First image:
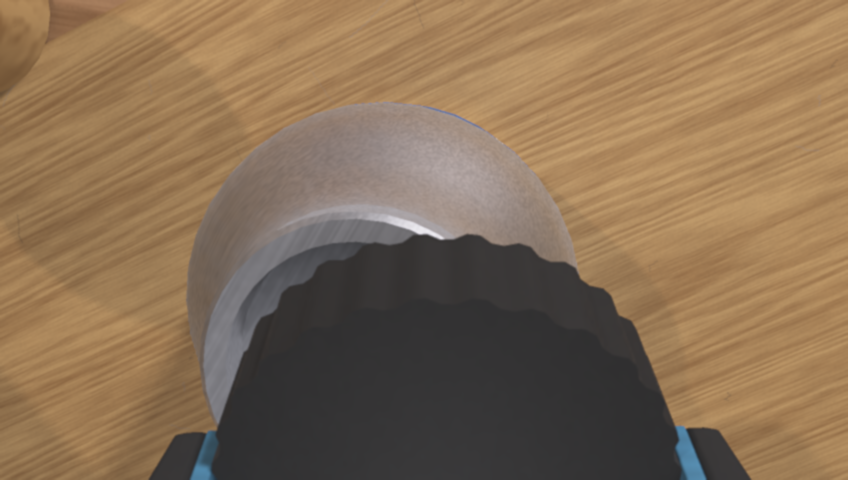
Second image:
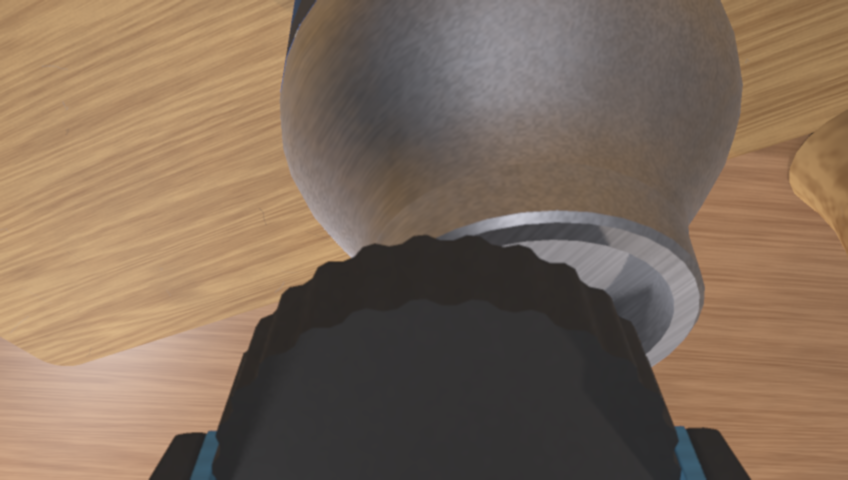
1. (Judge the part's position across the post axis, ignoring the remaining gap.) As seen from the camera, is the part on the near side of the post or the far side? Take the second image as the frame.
near

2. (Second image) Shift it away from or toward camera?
Away

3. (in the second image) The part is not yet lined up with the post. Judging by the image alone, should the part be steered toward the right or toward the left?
Toward the right

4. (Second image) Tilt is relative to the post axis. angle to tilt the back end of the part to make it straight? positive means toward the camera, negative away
-20°

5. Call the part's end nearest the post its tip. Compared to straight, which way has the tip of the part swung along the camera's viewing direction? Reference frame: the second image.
Away from the camera

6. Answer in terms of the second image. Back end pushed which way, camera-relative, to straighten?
Away from the camera.
